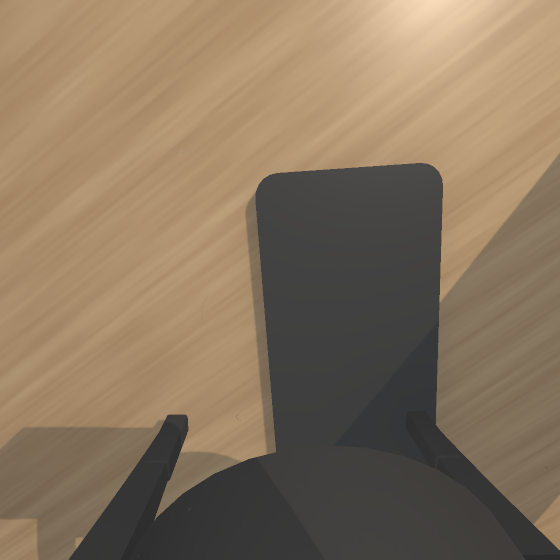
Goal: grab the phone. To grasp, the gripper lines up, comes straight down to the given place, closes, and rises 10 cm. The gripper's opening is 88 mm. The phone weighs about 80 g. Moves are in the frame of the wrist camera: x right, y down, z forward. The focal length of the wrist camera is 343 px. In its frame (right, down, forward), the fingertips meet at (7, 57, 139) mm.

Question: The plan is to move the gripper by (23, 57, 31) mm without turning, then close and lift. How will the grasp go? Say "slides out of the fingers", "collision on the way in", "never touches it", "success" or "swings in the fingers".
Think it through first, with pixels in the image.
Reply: Open fingertips: (251, 512) and (428, 508)
Their height above the table: 4 mm
Way in: clear.
Between the pads: nothing. They close 5 mm to the side of it.
Answer: never touches it
